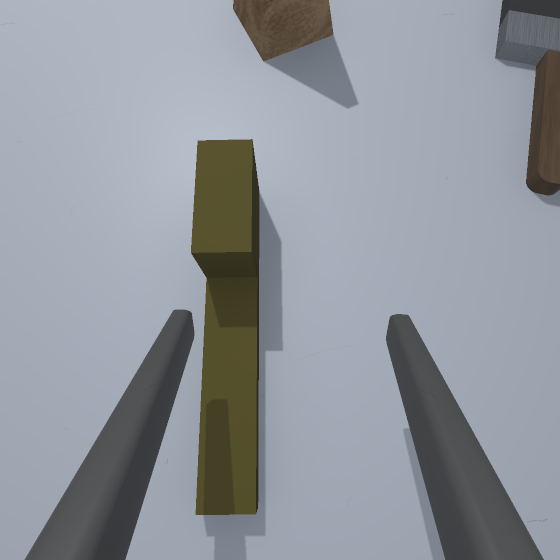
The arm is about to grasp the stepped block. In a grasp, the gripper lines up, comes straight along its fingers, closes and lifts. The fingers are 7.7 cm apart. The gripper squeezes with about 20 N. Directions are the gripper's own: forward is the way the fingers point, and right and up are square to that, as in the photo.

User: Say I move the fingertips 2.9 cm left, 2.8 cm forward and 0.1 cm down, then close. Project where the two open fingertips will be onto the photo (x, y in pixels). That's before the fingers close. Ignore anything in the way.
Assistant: (143, 285) and (311, 288)

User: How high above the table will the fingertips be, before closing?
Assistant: 3.1 cm

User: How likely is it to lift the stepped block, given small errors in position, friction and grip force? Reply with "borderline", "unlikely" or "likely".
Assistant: unlikely

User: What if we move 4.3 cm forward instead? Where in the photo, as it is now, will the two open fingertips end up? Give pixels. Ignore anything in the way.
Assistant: (212, 268) and (370, 271)

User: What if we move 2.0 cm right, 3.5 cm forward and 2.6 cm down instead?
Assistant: (253, 321) and (407, 324)

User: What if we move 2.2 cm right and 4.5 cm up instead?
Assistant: (244, 218) and (475, 221)

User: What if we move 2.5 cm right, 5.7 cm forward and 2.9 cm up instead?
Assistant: (265, 203) and (427, 205)

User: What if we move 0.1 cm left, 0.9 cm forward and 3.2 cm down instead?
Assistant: (203, 365) and (371, 369)

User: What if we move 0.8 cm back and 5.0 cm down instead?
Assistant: (201, 423) and (374, 428)

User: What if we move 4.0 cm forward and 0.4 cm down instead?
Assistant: (211, 277) and (370, 280)
